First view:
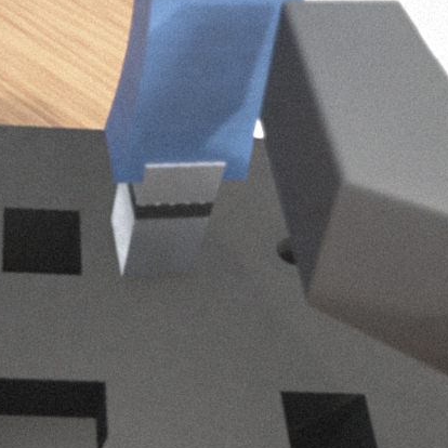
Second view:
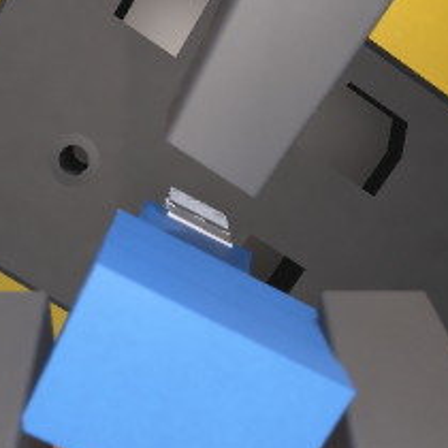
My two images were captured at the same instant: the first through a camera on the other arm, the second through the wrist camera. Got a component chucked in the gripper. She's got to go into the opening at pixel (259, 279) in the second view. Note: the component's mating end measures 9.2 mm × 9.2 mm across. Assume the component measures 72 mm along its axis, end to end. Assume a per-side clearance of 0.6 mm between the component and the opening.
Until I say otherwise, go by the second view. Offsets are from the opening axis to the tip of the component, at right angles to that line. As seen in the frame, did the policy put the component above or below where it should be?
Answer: Above
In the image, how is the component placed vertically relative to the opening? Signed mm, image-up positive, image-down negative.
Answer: +8 mm
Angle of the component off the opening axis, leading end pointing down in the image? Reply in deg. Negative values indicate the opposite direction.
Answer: -1.3
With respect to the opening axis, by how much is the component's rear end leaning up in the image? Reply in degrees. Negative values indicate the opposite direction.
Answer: -1.3
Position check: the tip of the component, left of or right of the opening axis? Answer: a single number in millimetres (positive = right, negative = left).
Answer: -12
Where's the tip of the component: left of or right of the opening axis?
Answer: left
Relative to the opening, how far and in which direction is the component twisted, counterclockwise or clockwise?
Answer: It's twisted 5.2° counterclockwise.
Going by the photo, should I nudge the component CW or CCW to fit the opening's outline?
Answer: Nudge it 5.2° CW.
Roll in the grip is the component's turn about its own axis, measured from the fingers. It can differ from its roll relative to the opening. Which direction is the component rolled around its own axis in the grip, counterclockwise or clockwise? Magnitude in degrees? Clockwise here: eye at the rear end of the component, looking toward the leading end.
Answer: clockwise, 27.2°
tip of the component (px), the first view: (150, 247)
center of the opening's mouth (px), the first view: (42, 240)
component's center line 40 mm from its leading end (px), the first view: (207, 19)
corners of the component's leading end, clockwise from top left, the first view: (113, 222), (176, 219), (189, 273), (123, 276)
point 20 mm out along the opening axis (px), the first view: (55, 142)
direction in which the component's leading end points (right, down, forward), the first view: [-0.06, 0.68, 0.73]
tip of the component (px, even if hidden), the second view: (184, 227)
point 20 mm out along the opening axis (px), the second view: (271, 312)
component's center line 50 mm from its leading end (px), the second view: (184, 324)
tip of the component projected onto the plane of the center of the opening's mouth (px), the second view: (184, 226)
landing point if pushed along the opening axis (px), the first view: (150, 248)
